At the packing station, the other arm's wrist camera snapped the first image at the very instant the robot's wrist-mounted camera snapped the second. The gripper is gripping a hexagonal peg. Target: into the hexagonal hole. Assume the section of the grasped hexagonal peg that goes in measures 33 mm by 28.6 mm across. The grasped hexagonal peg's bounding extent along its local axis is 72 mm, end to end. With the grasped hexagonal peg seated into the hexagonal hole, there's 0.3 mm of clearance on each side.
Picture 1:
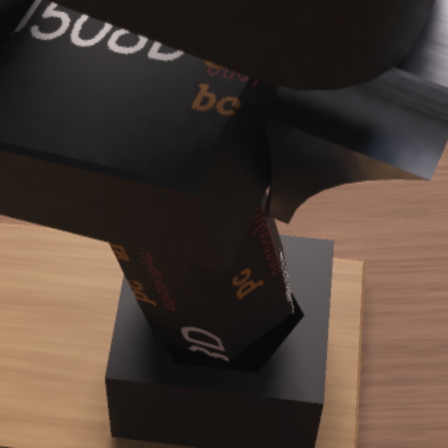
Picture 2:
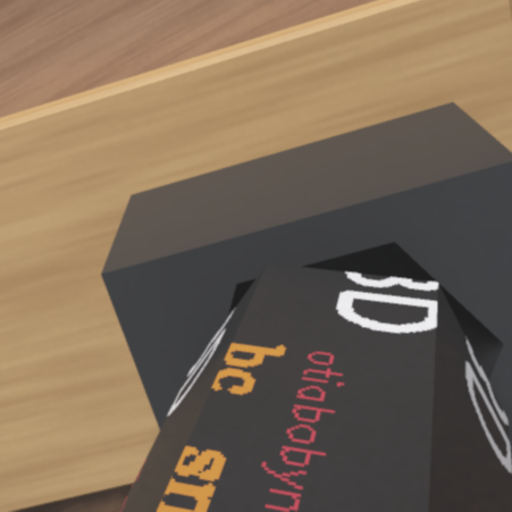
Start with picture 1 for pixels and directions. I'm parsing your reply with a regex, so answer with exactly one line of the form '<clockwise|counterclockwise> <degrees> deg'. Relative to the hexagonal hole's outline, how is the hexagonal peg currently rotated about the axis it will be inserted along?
clockwise 18 deg
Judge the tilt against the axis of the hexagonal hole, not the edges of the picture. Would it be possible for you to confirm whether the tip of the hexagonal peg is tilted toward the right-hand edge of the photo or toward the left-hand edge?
It is tilted toward the right-hand edge.
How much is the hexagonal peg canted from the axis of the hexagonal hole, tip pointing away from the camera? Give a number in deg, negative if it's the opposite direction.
-1
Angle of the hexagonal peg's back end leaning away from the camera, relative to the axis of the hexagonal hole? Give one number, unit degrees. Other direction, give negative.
1
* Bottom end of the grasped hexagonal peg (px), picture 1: (219, 292)
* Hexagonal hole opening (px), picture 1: (223, 306)
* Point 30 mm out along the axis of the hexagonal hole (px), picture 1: (227, 223)
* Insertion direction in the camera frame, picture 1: [0.03, 0.59, 0.81]
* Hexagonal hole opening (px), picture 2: (348, 381)
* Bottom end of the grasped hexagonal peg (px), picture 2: (341, 393)
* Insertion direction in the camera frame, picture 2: [0.06, -0.35, 0.93]
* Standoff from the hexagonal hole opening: 3.8 mm
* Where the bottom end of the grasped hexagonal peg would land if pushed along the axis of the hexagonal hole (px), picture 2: (337, 375)
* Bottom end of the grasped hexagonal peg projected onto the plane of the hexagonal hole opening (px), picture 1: (219, 301)
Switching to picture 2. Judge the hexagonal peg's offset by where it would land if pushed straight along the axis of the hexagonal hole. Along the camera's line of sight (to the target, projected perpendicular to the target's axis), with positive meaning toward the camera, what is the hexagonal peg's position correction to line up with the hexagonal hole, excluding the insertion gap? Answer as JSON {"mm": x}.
{"mm": -1.0}
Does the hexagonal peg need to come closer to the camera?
No.
